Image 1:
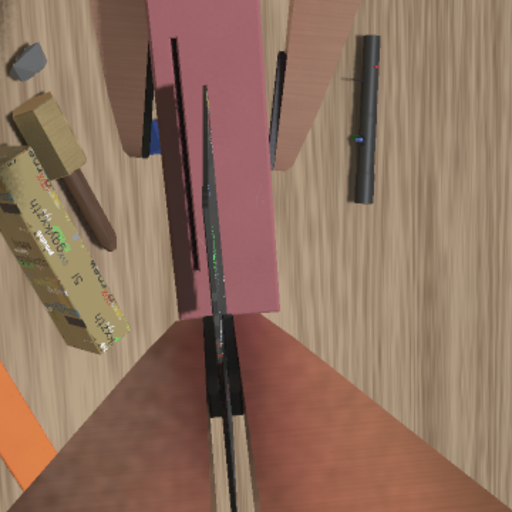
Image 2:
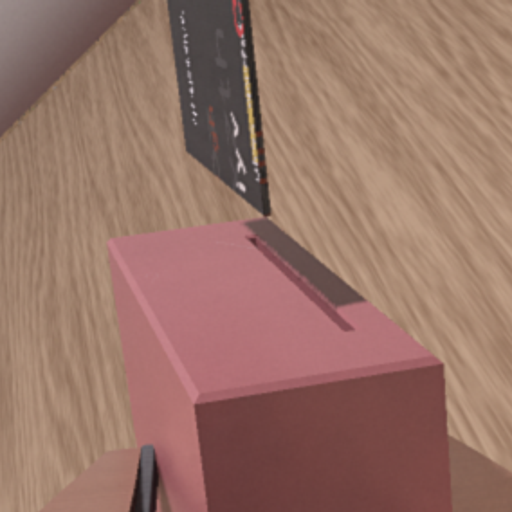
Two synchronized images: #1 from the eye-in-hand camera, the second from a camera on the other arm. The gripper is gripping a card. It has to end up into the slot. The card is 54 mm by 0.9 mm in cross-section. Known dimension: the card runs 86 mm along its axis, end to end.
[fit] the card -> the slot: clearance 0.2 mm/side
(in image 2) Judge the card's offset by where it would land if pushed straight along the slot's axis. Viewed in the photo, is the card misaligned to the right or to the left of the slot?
Left
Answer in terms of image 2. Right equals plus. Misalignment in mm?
-7.6 mm
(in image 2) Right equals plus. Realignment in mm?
7.6 mm
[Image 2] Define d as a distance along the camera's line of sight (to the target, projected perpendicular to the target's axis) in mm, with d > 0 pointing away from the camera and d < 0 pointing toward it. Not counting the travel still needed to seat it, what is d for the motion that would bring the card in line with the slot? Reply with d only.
-6.8
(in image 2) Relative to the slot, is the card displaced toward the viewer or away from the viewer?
Away from the viewer
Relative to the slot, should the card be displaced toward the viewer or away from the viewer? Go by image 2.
Toward the viewer
